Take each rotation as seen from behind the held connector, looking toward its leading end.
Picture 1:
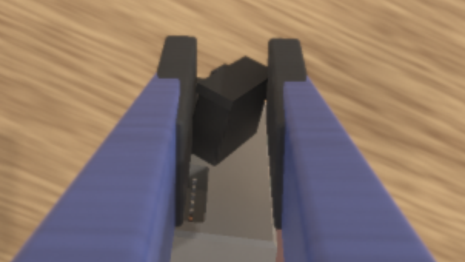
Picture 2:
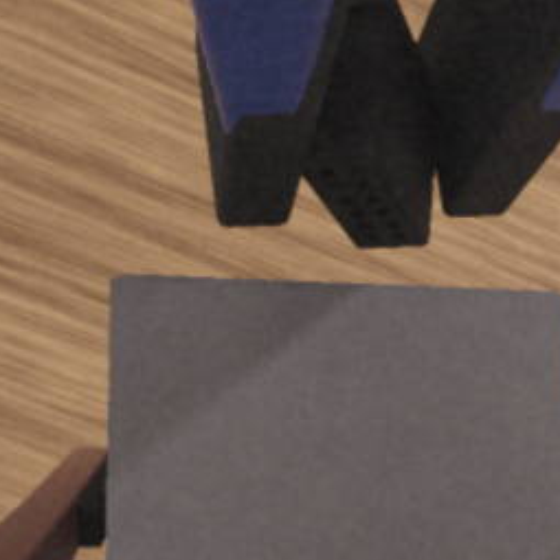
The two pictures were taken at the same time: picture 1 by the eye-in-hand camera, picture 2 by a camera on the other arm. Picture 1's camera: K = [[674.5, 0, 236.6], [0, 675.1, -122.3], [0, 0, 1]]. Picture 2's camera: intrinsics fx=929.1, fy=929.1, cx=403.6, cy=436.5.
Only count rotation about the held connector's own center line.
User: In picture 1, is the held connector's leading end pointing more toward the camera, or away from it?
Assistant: Away

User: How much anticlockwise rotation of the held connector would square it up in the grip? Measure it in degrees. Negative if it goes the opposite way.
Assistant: 29

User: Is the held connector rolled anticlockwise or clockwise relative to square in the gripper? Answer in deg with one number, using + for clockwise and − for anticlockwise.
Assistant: 29
